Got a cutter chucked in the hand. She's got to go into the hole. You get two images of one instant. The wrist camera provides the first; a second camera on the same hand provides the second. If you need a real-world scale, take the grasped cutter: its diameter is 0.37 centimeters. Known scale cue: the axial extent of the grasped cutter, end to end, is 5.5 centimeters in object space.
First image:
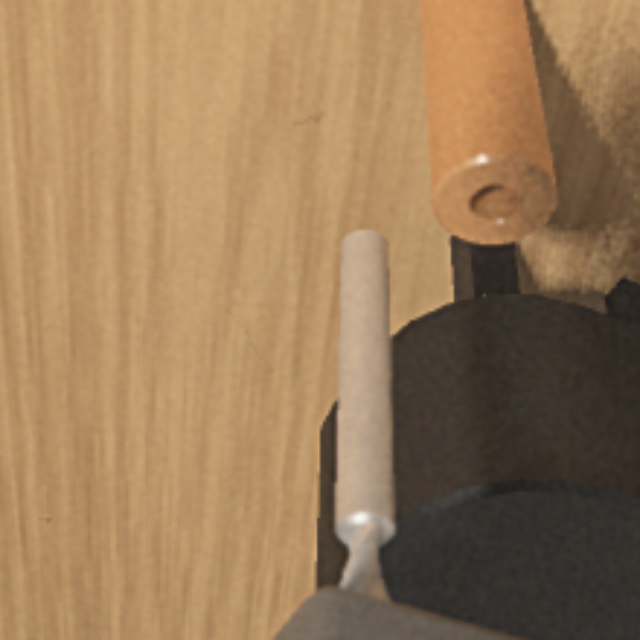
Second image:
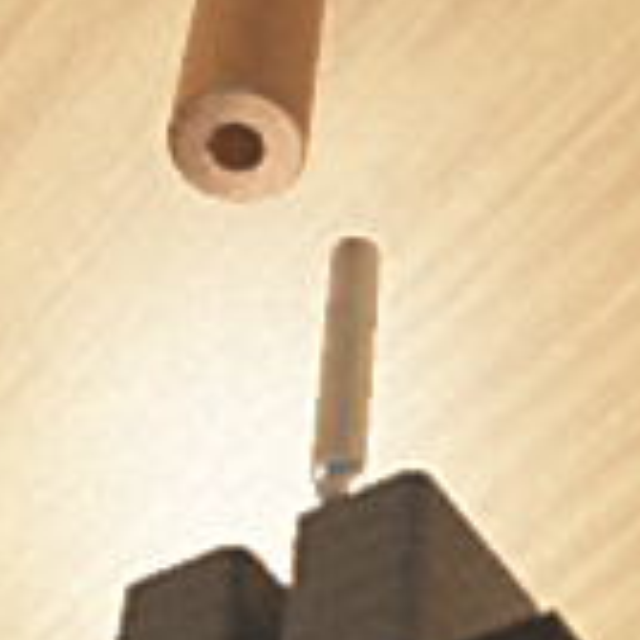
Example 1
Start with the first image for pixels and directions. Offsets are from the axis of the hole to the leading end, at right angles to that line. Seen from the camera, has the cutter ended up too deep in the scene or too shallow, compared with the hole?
Too shallow

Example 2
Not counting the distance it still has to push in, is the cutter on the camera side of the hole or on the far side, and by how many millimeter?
On the camera side, 1 mm.

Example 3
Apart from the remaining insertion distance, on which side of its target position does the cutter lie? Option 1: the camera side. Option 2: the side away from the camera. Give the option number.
1

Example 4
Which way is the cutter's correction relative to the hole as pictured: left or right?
Right

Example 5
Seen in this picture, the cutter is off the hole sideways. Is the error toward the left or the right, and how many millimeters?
Toward the left, 11 mm
